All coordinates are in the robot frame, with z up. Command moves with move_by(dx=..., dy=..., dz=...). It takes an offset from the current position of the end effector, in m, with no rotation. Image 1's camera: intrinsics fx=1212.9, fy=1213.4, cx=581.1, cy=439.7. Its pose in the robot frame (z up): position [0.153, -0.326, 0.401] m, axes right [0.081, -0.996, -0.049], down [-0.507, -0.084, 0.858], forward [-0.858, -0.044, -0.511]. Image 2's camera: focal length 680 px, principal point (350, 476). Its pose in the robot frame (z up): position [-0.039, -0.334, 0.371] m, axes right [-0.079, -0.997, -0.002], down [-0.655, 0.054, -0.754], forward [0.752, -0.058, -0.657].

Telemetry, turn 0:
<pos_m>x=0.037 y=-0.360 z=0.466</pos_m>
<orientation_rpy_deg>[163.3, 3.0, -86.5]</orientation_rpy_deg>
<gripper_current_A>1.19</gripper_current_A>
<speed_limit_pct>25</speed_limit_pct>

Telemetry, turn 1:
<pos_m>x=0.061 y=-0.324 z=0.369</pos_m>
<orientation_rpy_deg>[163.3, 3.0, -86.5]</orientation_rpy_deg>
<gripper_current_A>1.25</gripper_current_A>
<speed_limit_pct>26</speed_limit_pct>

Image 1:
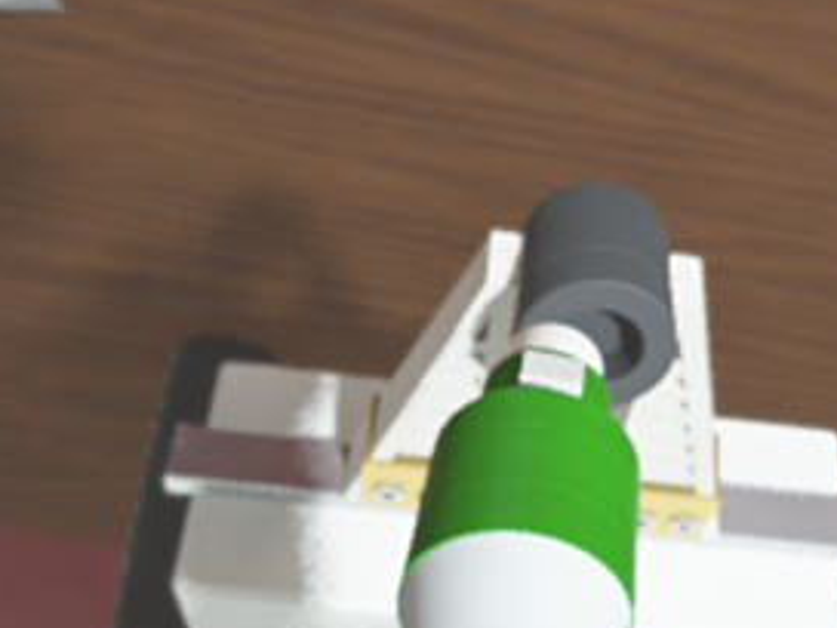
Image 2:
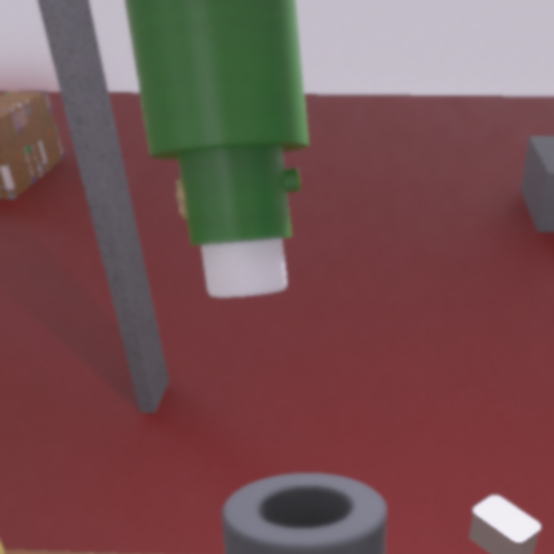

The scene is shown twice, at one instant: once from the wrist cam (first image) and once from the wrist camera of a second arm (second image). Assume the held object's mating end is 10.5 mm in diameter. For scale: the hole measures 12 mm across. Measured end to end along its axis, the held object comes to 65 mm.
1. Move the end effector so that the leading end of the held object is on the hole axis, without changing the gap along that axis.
move_by(dx=-0.016, dy=-0.007, dz=0.005)
